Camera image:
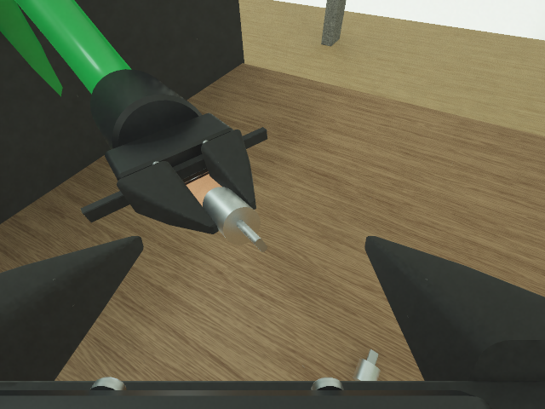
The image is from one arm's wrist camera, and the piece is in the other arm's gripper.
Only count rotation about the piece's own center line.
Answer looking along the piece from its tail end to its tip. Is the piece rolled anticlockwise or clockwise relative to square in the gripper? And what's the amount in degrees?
16° clockwise
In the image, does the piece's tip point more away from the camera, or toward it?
Toward
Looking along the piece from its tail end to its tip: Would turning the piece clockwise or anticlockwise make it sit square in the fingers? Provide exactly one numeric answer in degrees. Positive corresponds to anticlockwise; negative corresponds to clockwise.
16
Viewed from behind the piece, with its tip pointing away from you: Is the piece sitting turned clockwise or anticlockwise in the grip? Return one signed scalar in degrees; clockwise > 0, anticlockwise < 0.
16
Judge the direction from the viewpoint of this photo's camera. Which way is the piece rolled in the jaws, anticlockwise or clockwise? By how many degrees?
16° anticlockwise
